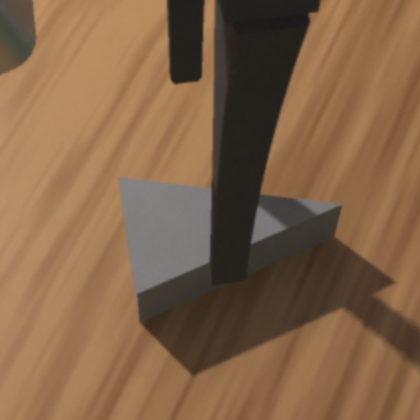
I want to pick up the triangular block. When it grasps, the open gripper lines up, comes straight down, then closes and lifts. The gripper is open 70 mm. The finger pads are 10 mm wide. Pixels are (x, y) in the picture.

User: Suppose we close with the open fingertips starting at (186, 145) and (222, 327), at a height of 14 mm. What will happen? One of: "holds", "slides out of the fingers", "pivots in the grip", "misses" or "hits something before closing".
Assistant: holds
